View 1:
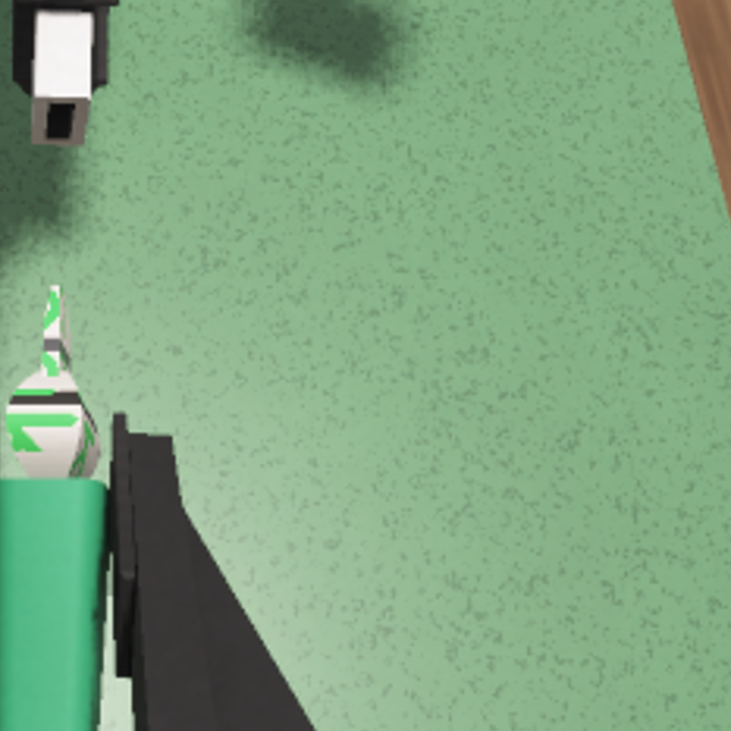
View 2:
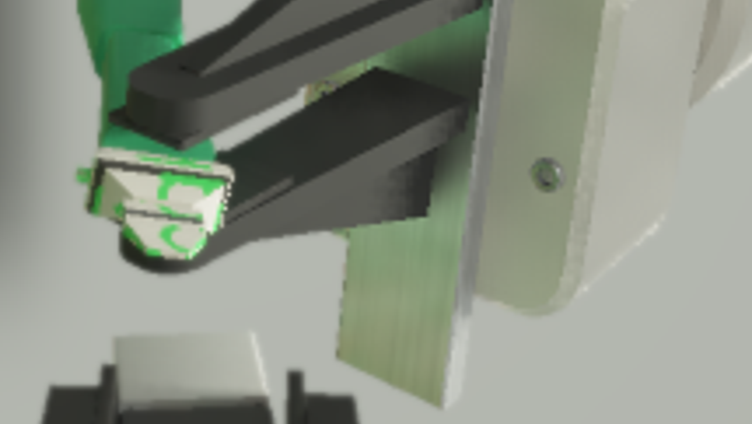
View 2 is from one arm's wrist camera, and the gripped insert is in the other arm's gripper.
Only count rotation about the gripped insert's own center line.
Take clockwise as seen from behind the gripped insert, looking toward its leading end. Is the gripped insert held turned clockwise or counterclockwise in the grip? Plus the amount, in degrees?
Counterclockwise, 8°
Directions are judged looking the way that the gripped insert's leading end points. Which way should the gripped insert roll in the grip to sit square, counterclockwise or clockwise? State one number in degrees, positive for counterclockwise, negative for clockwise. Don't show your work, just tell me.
-8
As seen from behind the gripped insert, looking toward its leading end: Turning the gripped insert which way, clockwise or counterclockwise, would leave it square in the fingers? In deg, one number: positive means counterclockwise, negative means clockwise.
-8
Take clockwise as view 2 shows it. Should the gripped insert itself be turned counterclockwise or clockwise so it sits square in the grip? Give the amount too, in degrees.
Counterclockwise, 8°
